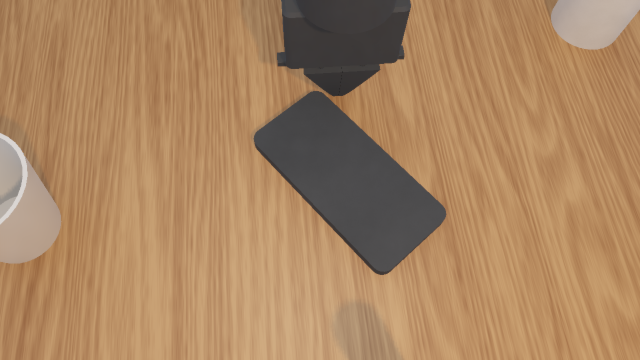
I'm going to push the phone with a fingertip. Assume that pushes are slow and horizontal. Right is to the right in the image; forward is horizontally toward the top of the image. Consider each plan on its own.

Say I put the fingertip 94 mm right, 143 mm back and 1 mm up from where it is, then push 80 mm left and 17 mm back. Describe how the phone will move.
It slides, and turns clockwise by about 25° (seen from above).

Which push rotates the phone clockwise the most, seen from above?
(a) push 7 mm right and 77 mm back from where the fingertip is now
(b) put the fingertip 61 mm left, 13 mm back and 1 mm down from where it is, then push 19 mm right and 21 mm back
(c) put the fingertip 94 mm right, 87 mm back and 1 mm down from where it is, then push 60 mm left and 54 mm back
(c)

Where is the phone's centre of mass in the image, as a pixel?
(346, 176)

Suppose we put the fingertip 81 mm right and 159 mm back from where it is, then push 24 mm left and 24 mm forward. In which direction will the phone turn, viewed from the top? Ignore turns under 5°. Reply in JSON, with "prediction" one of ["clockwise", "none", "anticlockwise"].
{"prediction": "none"}

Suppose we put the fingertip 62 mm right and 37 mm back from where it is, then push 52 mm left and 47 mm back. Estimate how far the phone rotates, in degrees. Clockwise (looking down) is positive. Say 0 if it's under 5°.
0
